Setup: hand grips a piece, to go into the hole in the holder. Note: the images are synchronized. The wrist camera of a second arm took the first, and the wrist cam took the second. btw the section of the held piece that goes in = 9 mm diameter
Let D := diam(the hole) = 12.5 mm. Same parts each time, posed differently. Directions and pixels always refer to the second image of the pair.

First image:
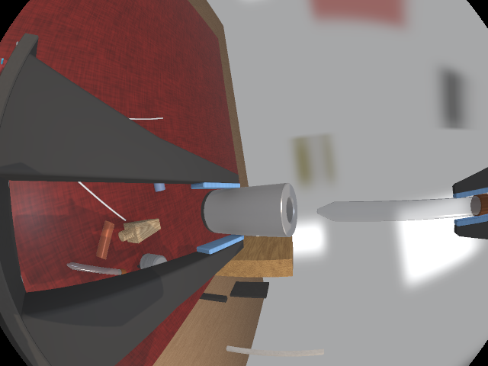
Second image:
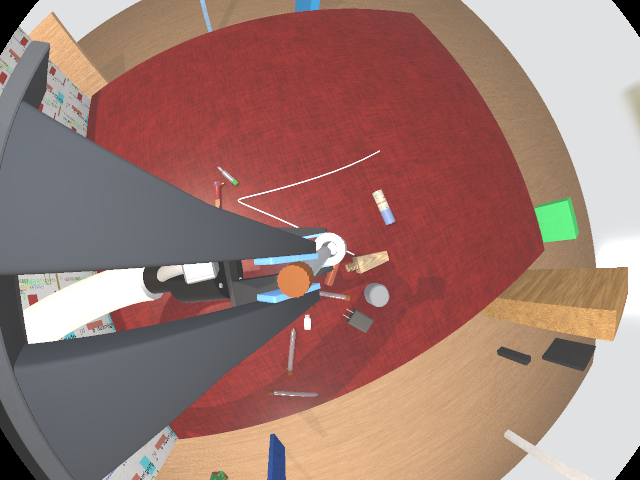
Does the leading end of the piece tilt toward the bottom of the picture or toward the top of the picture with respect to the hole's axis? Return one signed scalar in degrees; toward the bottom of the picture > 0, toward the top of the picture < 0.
-4
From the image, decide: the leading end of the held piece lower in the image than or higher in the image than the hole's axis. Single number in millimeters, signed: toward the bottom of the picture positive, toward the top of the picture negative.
1.3
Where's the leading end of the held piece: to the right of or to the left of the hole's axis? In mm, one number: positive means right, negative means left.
-0.7
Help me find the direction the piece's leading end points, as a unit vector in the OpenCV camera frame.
[0.11, -0.06, 0.99]

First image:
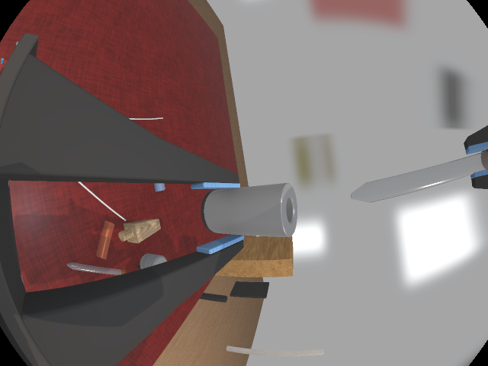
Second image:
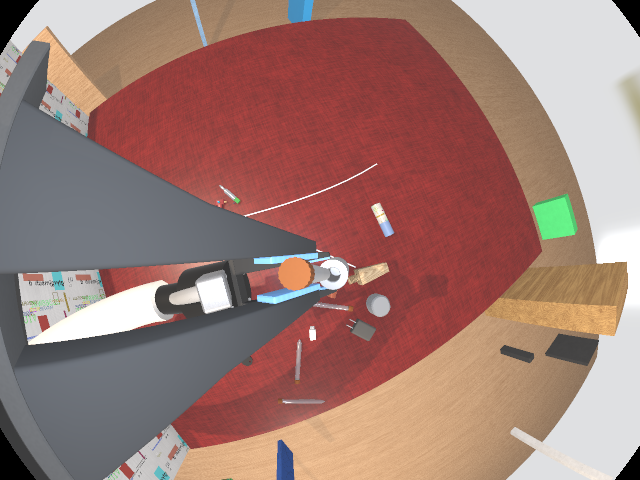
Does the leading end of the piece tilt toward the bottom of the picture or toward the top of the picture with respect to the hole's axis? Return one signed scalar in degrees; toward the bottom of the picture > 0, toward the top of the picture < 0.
7
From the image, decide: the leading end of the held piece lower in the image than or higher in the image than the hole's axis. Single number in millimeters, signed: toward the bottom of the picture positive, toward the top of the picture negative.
-4.1
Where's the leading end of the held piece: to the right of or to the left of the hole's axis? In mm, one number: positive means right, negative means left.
-3.2
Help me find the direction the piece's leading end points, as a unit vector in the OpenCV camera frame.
[0.10, 0.14, 0.99]

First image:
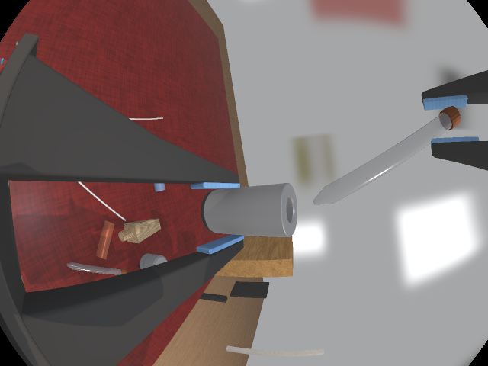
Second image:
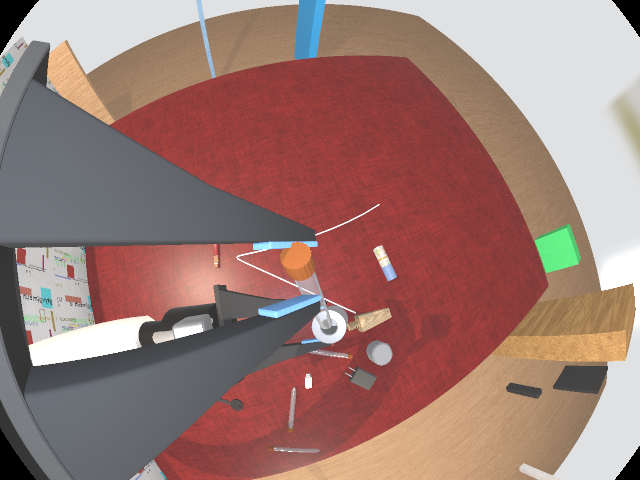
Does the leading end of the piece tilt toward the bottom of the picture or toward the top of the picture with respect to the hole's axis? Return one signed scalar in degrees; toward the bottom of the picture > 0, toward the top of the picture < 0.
23
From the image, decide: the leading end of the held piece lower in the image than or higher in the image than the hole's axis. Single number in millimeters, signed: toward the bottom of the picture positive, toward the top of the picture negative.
-2.9
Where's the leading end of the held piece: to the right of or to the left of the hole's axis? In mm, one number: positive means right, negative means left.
0.0
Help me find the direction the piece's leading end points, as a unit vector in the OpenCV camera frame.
[0.12, 0.57, 0.82]

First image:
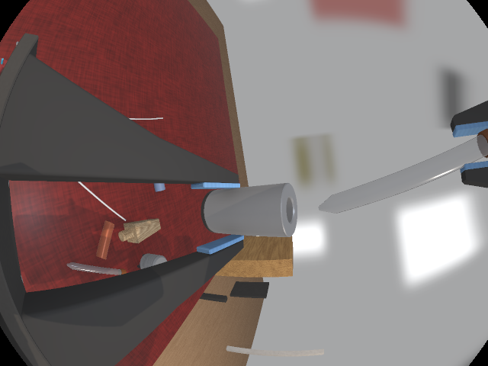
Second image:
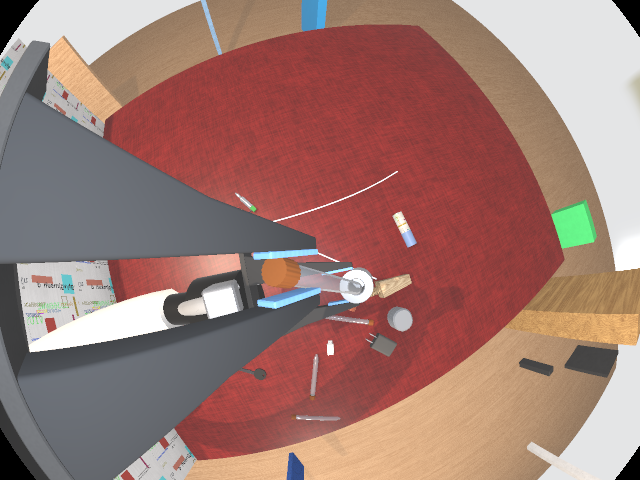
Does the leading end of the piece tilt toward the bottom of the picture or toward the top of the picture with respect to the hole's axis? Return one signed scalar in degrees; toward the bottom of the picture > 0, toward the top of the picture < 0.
10
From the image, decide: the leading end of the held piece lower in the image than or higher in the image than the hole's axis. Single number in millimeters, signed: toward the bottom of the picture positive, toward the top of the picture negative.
-0.3
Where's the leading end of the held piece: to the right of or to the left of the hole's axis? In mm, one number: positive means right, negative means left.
3.0
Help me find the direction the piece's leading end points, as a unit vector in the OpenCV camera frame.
[0.43, 0.24, 0.87]

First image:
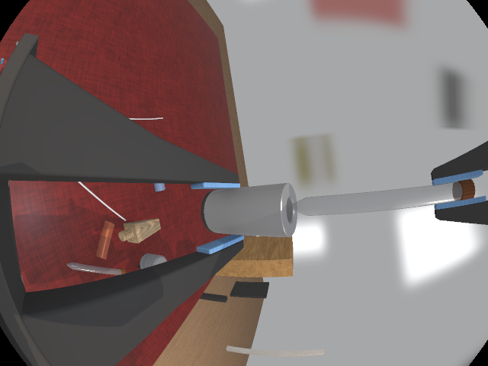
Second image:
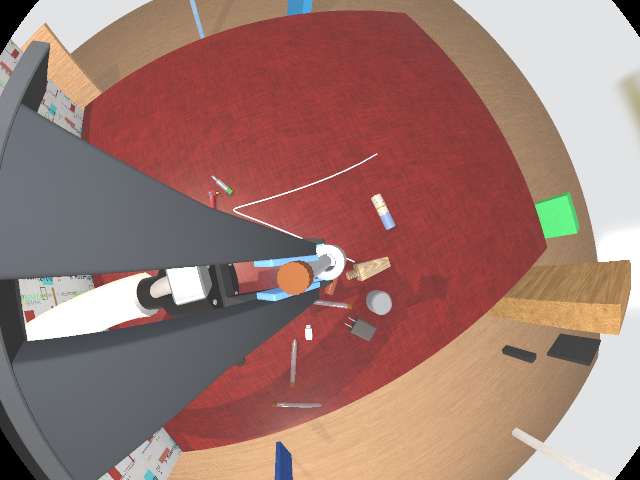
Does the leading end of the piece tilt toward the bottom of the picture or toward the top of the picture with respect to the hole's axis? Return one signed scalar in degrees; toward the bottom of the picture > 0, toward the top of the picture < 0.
0
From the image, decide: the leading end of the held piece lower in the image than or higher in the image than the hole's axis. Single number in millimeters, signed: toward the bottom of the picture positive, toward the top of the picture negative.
-1.3
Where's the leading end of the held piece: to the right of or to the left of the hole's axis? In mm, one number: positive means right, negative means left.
-0.1
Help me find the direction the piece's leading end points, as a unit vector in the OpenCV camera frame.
[0.12, 0.02, 0.99]
